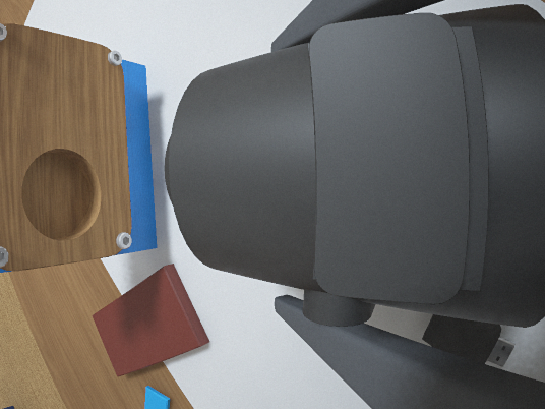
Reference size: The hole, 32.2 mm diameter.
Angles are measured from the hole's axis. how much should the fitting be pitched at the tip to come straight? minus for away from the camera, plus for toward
-6°
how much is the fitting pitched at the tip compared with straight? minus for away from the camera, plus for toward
+6°
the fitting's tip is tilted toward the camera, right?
yes
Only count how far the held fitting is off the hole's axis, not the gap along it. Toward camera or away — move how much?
6.7 mm toward the camera.
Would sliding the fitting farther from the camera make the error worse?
Yes
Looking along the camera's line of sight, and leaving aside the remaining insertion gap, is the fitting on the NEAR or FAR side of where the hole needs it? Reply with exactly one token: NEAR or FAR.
FAR
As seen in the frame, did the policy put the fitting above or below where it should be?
Above
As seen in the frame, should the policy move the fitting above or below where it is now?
Below
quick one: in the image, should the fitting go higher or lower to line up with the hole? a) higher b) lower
b
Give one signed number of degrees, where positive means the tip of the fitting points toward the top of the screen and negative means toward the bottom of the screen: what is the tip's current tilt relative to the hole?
5
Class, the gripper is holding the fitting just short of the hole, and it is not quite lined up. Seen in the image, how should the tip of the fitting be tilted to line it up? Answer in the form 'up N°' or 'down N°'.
down 5°
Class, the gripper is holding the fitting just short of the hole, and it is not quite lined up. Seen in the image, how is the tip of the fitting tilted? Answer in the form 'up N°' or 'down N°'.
up 5°
